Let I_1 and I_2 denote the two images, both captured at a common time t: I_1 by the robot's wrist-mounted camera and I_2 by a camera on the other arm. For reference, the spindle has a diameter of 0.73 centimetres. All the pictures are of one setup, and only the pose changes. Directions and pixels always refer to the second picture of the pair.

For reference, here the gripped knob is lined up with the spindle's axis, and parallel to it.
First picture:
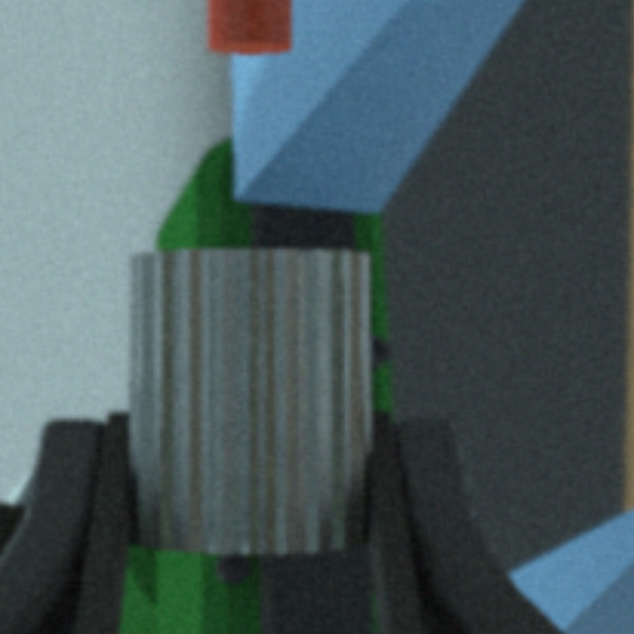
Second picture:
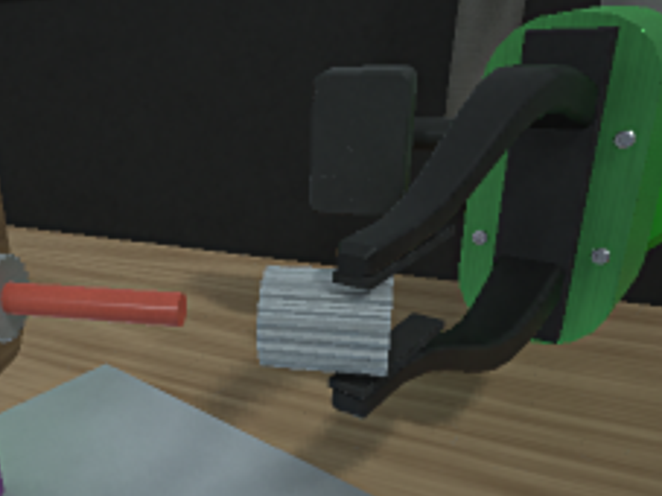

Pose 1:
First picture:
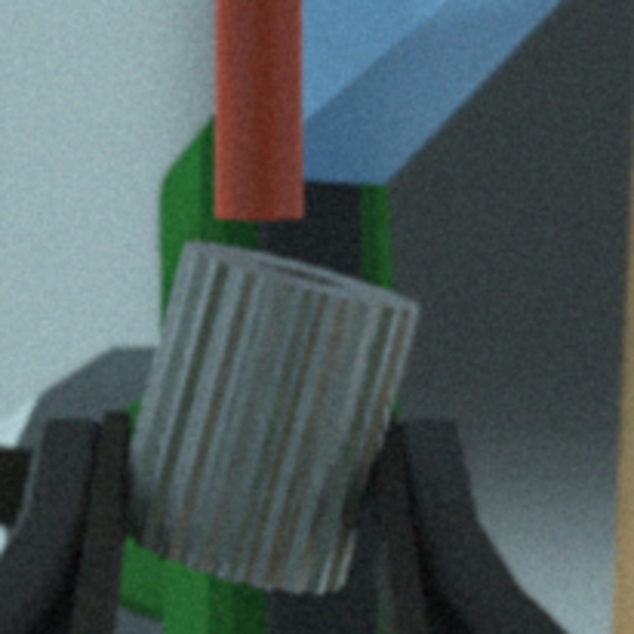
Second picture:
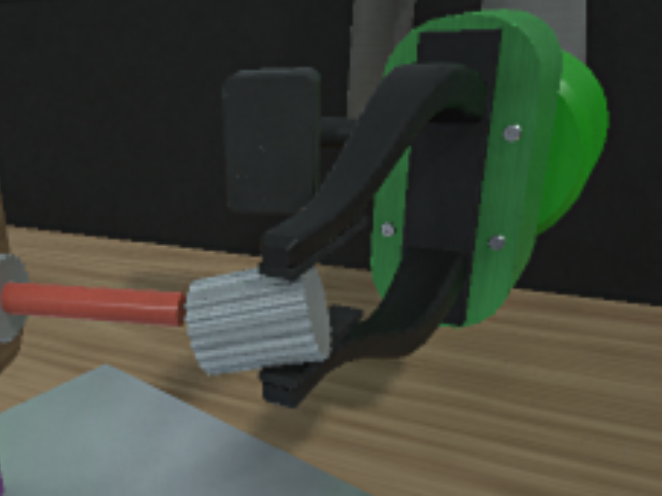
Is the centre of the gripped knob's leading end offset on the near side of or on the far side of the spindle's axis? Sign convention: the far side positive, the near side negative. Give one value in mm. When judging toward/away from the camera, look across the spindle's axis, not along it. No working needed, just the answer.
1.5
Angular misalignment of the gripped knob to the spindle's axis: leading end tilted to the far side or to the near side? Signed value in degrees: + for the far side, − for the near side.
7
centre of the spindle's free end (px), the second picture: (182, 309)
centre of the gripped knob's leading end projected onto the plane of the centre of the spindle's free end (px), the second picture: (182, 325)

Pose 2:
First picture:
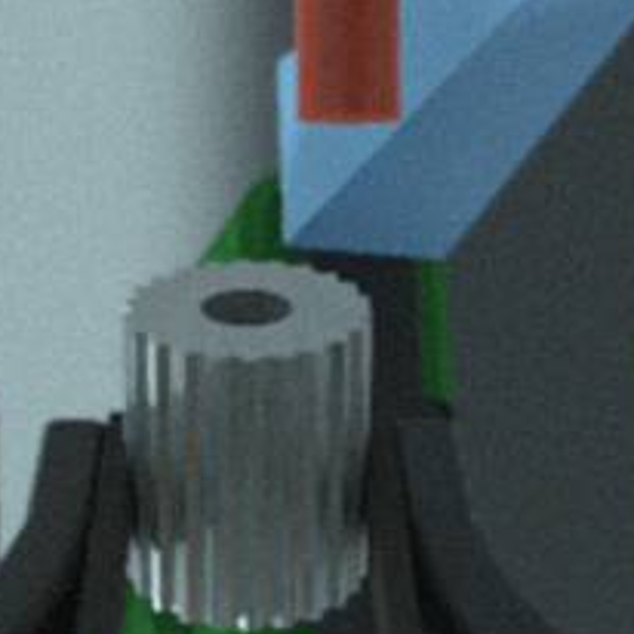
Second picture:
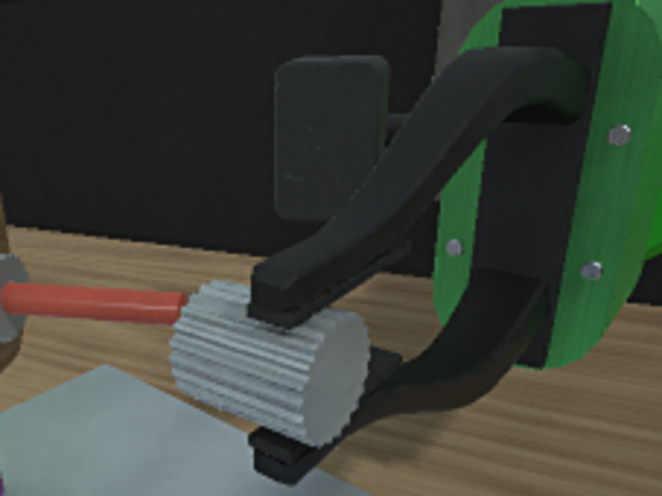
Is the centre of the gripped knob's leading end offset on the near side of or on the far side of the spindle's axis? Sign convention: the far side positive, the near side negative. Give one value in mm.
-26.2
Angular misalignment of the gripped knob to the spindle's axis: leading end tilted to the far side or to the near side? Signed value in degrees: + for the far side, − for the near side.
22
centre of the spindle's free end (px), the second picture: (182, 309)
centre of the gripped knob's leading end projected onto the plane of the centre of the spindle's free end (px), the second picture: (137, 332)

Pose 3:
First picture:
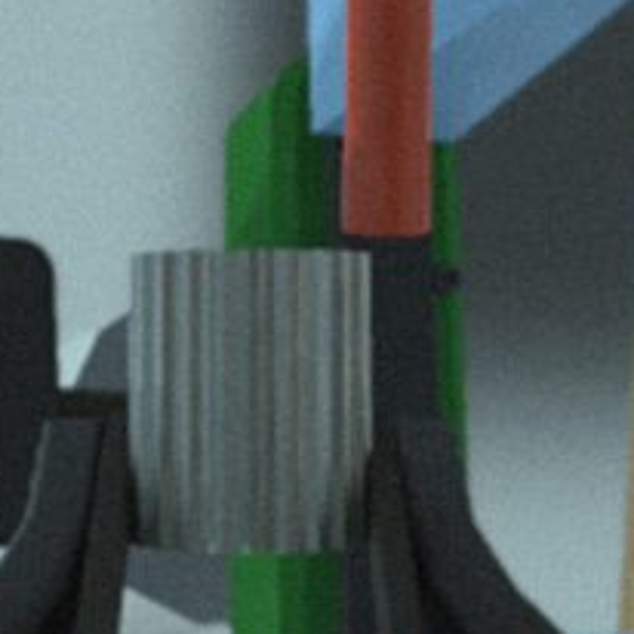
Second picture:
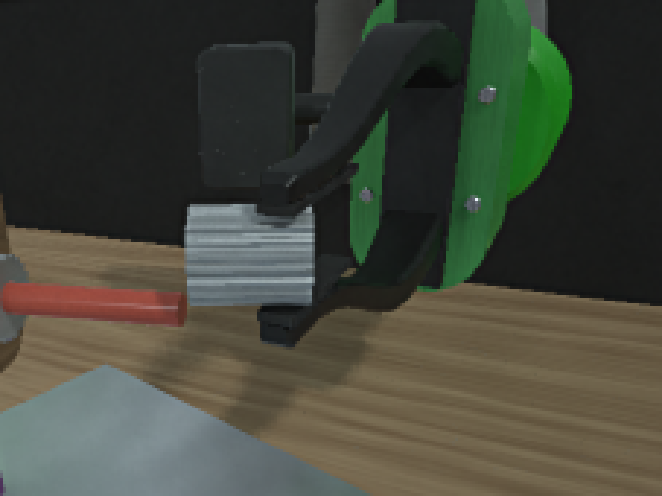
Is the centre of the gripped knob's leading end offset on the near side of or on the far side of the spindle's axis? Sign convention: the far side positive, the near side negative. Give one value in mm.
-3.2
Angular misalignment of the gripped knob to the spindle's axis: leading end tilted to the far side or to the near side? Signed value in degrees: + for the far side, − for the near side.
-10
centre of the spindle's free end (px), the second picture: (182, 309)
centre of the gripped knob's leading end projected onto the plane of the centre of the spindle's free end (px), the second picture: (180, 255)

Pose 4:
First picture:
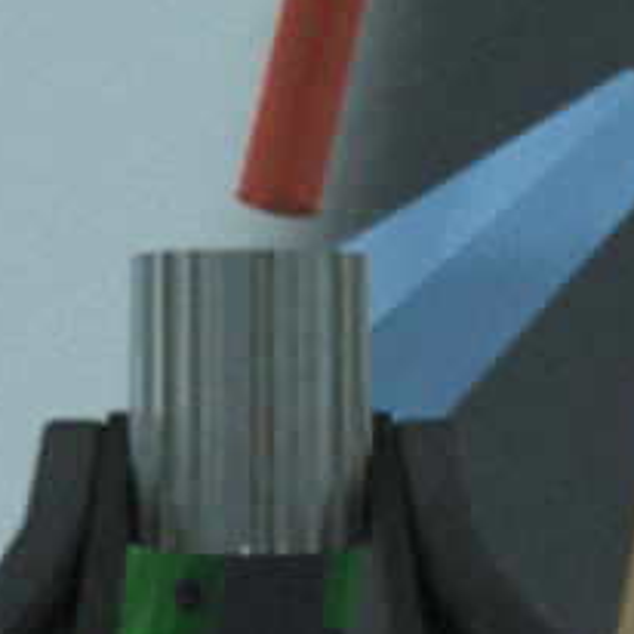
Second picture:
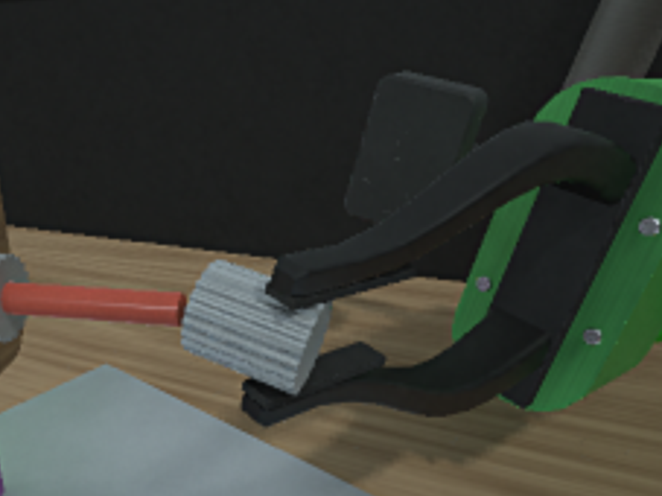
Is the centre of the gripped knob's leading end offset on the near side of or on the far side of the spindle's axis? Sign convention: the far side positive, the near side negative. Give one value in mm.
-0.5
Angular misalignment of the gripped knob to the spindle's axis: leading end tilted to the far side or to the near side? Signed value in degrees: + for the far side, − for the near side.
5
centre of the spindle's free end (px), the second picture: (182, 309)
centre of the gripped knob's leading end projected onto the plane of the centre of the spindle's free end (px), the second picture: (181, 304)
